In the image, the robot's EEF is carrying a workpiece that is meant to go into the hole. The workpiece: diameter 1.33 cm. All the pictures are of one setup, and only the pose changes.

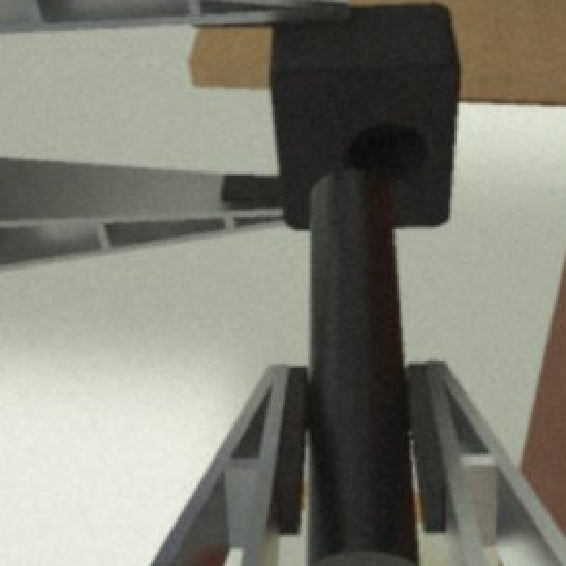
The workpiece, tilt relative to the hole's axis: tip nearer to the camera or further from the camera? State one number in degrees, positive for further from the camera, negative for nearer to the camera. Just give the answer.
0

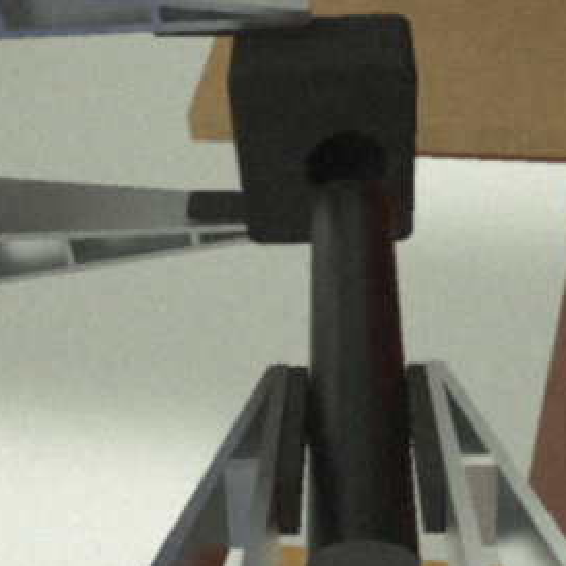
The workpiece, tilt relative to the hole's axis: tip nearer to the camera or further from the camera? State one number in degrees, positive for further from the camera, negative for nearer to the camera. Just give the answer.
0

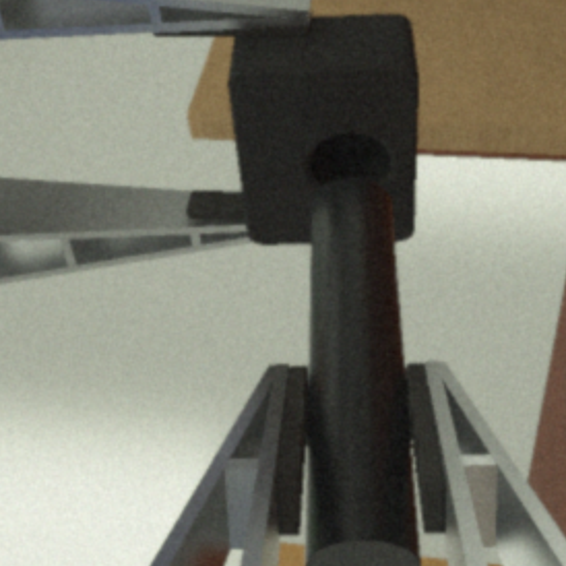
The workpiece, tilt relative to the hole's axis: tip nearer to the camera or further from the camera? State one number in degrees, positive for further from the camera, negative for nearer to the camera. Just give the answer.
0

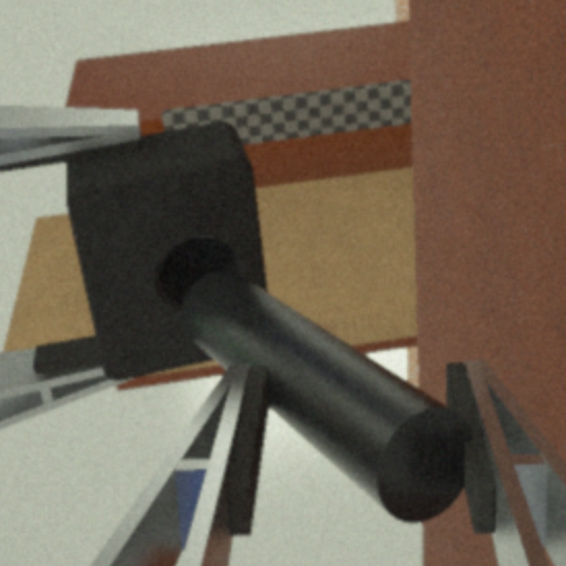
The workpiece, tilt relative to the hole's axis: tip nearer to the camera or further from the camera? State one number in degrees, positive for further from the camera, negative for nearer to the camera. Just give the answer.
12

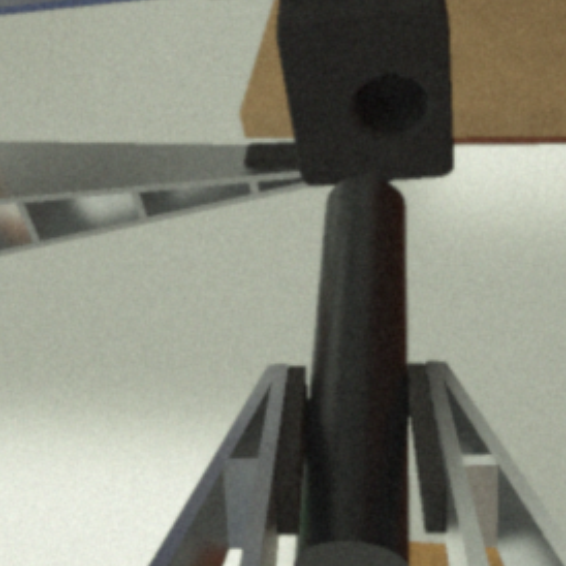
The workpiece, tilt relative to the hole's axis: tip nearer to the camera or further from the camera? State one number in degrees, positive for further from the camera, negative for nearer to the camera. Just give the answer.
0

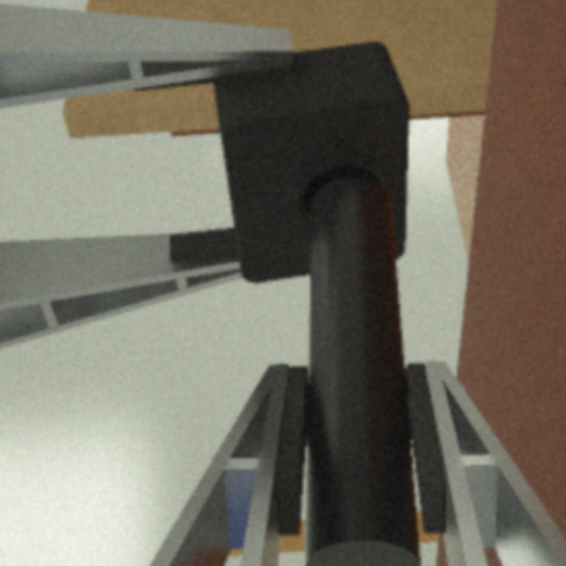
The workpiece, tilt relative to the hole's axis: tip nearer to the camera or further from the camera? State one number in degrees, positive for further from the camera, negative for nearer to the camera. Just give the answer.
4

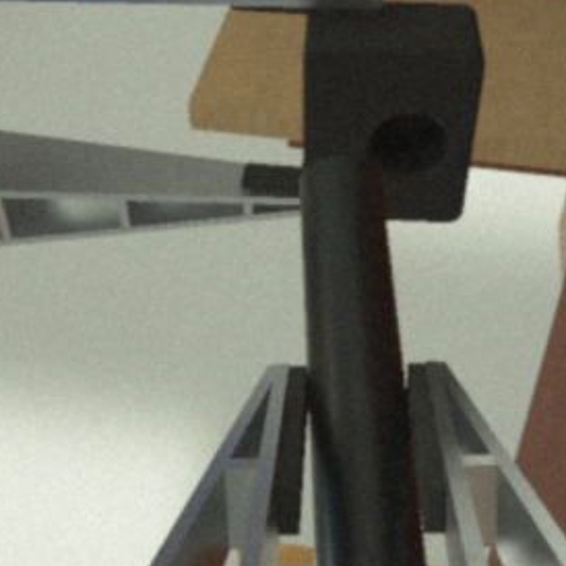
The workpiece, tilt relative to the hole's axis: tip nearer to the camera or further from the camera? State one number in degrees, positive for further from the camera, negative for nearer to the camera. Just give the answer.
-11

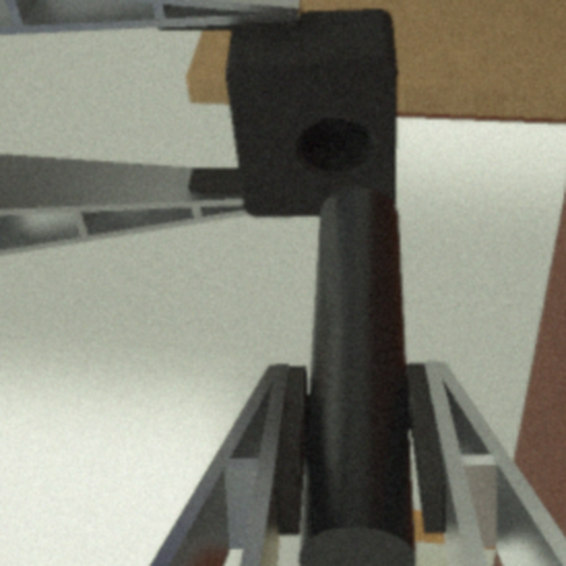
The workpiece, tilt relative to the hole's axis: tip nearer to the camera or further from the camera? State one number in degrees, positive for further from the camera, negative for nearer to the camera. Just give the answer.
7
